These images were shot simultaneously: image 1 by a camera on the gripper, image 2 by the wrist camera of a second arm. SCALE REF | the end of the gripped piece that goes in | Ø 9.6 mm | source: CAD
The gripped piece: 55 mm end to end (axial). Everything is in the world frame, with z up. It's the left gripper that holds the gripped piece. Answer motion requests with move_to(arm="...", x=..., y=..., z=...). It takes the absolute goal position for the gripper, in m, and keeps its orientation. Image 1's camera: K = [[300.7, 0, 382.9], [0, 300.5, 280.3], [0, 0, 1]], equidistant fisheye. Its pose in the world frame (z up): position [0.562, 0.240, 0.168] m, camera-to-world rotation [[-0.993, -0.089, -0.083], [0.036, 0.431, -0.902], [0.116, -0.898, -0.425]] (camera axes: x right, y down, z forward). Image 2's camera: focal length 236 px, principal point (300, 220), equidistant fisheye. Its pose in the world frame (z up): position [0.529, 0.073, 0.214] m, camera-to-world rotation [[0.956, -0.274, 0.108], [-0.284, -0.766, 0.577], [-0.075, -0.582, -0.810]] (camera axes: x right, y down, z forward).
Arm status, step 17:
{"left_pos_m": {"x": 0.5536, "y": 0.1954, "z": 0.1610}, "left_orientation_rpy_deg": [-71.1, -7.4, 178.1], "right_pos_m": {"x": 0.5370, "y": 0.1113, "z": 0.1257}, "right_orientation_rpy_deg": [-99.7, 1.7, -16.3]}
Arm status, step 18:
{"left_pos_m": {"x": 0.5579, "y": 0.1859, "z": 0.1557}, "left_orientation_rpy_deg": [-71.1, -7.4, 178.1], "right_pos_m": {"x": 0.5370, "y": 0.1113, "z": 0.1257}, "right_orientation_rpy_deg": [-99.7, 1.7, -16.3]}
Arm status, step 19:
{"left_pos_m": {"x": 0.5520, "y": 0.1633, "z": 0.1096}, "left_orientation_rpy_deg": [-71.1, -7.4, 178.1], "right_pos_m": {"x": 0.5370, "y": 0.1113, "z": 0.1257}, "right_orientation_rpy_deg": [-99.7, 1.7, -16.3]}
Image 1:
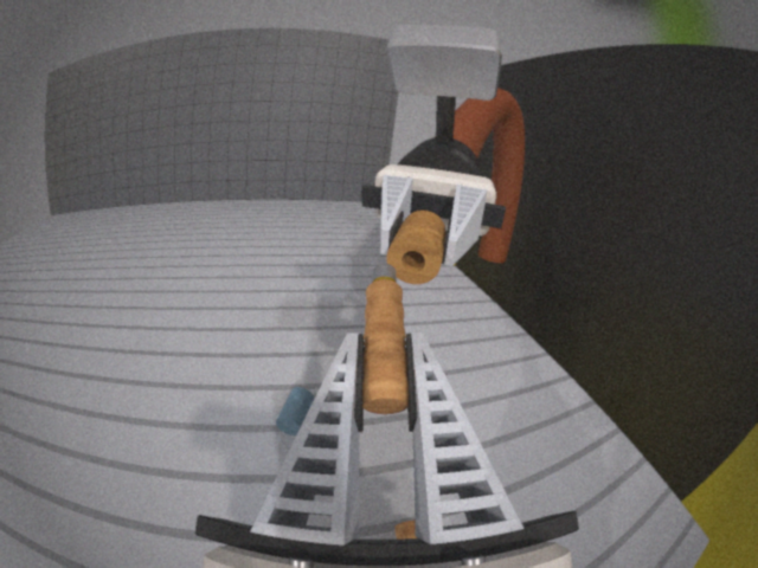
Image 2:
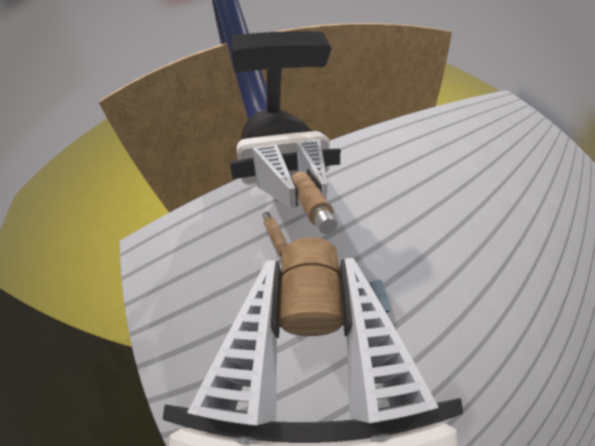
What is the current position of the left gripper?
{"x": 0.5520, "y": 0.1633, "z": 0.1096}

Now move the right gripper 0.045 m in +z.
move_to(arm="right", x=0.5370, y=0.1113, z=0.1707)

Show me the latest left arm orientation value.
[-71.1, -7.4, 178.1]

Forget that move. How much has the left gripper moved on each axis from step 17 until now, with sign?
{"x": -0.0016, "y": -0.0321, "z": -0.0514}

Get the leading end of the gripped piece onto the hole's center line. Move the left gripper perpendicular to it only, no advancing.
move_to(arm="left", x=0.5429, y=0.1656, z=0.1081)
